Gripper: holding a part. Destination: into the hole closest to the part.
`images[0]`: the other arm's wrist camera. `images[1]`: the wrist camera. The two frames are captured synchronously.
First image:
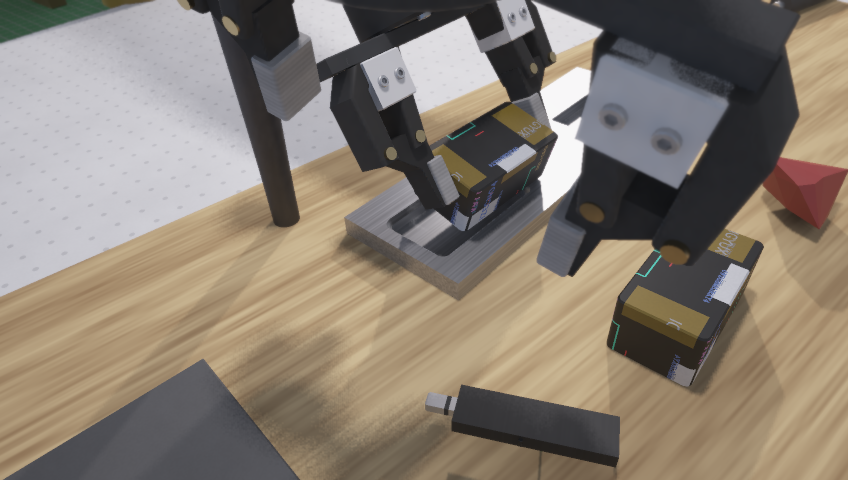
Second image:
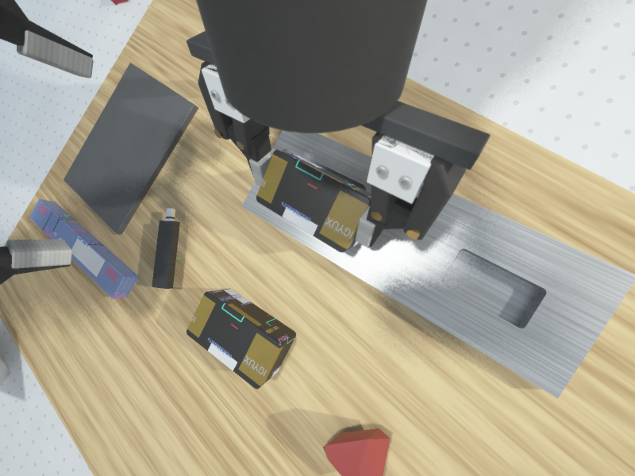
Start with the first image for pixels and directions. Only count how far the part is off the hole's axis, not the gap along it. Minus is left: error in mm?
8 mm
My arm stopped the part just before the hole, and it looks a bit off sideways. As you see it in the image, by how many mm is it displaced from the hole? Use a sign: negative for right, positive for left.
-8 mm
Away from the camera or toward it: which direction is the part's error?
Away from the camera.
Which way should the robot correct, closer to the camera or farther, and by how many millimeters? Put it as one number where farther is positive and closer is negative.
-10 mm
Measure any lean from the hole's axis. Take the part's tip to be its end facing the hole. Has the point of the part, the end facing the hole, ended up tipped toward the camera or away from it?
Away from it
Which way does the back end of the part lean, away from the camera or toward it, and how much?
Toward the camera, 9 degrees.
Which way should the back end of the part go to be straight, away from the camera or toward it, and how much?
Away from the camera, 9 degrees.
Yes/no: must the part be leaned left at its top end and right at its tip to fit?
yes
